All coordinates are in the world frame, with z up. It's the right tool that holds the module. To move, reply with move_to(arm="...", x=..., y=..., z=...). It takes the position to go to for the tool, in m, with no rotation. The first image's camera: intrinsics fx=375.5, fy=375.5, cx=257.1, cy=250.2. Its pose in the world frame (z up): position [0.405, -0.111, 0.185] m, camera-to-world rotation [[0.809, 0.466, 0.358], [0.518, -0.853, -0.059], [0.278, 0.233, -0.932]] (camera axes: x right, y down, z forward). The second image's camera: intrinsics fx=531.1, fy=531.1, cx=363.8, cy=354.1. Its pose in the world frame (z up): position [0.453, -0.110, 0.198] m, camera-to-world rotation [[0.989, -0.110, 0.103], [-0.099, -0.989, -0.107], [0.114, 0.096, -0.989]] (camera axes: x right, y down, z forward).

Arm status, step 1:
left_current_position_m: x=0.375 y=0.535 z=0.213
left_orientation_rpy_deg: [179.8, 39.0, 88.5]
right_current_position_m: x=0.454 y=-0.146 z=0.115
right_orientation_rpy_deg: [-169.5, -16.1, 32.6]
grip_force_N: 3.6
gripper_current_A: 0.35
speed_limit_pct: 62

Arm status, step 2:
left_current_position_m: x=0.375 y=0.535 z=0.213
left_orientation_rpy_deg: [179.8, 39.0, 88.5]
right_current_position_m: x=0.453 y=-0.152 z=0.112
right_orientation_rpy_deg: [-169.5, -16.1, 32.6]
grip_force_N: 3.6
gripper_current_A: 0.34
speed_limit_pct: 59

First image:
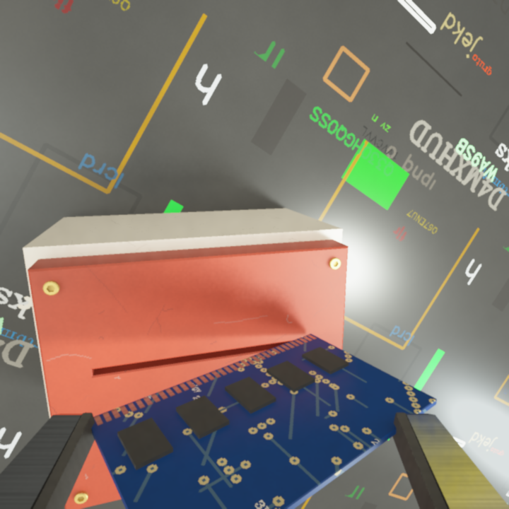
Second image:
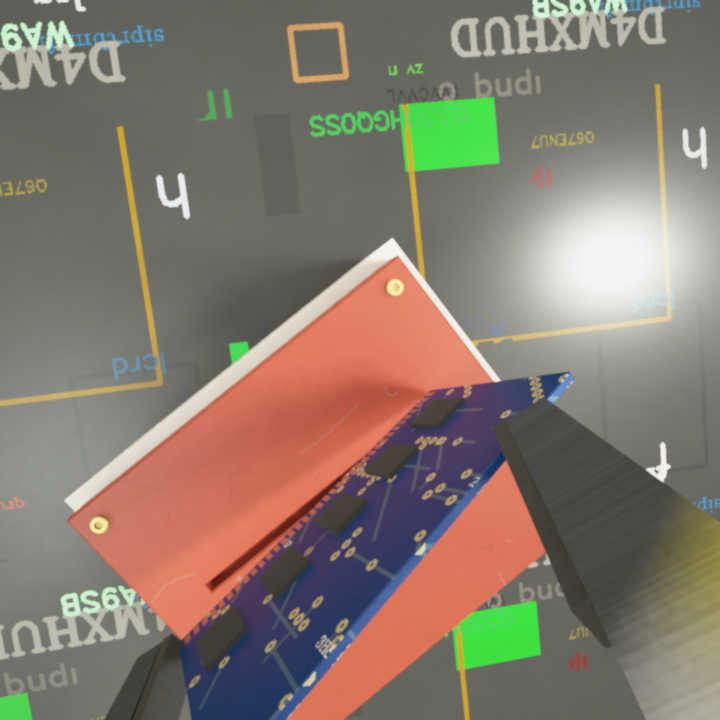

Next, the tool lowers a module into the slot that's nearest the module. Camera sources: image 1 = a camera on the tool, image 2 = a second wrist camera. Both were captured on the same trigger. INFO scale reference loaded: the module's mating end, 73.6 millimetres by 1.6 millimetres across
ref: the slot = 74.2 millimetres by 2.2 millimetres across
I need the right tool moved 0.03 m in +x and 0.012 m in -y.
move_to(arm="right", x=0.483, y=-0.164, z=0.112)
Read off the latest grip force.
3.6 N
